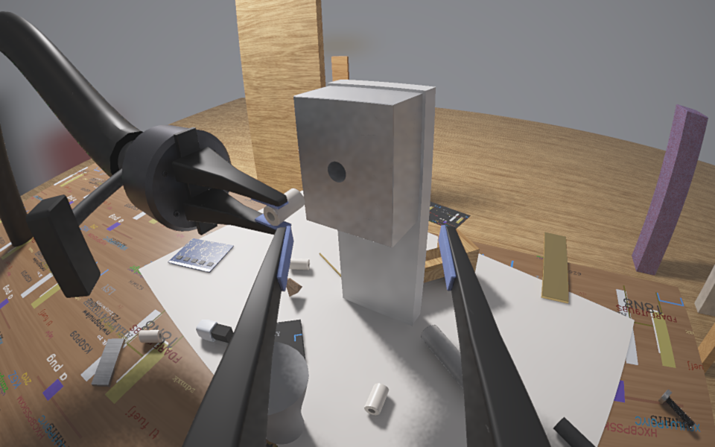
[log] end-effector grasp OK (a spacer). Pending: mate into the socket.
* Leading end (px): (296, 198)
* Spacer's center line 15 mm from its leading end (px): (280, 209)
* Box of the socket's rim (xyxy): [327, 161, 346, 182]
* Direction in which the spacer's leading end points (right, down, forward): [0.54, -0.50, 0.68]
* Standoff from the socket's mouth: 41.4 mm
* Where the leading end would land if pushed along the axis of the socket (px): (334, 174)
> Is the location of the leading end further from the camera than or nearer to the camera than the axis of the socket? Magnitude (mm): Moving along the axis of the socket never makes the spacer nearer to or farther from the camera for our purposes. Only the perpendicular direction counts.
Further, 3.2 mm
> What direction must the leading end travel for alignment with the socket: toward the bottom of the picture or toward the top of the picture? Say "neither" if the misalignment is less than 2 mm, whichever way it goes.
neither
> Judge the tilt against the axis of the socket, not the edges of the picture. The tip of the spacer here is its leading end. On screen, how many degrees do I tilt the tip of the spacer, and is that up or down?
2.8°, down
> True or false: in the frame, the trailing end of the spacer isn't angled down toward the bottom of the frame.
False
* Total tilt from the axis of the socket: 3.6°
